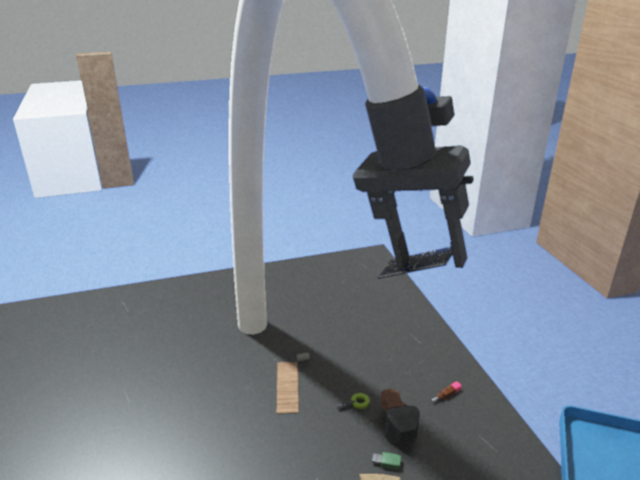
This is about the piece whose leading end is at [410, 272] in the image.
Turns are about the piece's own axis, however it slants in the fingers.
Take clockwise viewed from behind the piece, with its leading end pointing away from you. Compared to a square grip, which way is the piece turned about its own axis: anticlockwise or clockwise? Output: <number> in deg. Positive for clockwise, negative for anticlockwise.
+17
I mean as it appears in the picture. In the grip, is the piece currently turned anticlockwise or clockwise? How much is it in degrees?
Anticlockwise, 17°
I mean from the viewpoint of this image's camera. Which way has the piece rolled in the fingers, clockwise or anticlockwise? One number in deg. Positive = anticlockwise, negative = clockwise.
+17
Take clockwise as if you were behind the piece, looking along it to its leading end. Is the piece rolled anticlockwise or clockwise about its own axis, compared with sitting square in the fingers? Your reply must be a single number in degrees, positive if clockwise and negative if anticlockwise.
+17
